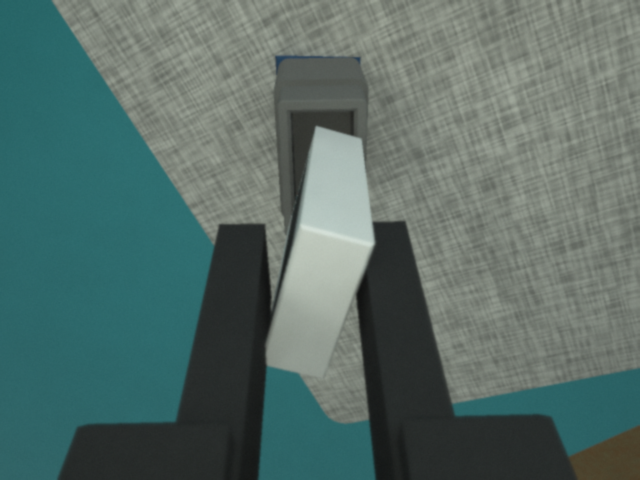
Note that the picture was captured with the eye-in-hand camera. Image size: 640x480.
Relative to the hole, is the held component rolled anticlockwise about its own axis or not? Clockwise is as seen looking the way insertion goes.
no
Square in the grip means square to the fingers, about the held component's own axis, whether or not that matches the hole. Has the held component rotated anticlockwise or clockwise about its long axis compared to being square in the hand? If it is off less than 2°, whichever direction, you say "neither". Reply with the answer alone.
clockwise
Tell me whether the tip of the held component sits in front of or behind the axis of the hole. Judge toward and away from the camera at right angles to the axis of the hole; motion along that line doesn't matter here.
behind
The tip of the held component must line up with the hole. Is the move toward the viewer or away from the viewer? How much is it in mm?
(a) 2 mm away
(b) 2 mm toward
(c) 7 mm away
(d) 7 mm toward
b
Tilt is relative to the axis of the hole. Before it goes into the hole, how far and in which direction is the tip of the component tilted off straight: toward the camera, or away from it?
4° away from the camera
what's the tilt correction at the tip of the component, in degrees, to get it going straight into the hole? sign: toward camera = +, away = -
+4°
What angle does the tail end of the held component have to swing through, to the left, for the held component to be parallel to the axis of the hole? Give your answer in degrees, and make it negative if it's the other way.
-3
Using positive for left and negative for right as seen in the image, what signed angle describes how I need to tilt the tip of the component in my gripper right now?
3°
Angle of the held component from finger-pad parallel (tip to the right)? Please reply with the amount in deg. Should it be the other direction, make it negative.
+3
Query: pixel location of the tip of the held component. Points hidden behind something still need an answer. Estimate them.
(323, 183)
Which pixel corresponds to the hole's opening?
(323, 173)
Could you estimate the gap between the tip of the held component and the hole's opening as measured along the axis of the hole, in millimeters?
2 mm
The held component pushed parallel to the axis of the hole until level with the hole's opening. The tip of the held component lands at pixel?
(323, 180)
